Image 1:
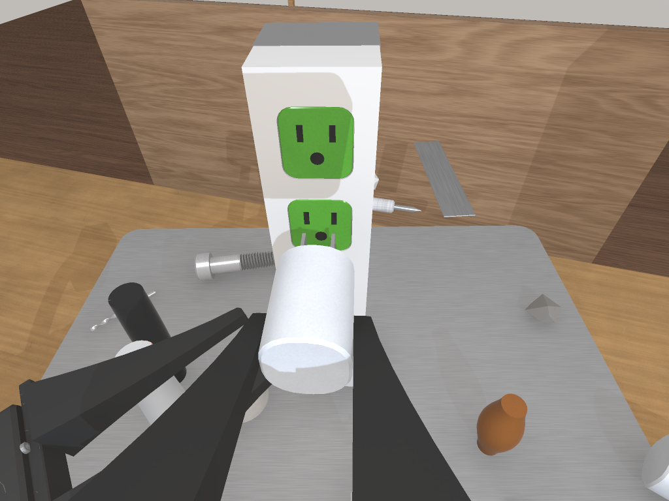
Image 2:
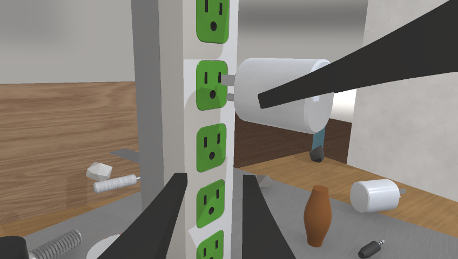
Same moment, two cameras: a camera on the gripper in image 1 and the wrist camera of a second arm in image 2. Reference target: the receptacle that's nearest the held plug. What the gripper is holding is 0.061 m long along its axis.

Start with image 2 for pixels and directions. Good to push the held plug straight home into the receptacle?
Yes. It's lined up and straight, so guide it straight in.
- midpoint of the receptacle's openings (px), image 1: (320, 226)
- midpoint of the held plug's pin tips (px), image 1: (319, 246)
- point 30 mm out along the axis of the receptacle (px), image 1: (315, 273)
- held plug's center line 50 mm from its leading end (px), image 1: (308, 342)
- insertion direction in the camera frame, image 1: [0.05, -0.70, 0.71]
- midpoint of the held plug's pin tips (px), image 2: (228, 87)
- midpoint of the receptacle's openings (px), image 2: (212, 85)
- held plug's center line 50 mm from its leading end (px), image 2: (301, 95)
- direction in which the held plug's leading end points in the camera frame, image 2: [-0.75, -0.18, 0.64]
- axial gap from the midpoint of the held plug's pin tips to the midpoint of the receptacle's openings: 13.3 mm
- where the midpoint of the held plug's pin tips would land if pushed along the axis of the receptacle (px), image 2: (213, 86)
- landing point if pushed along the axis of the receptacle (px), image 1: (321, 227)
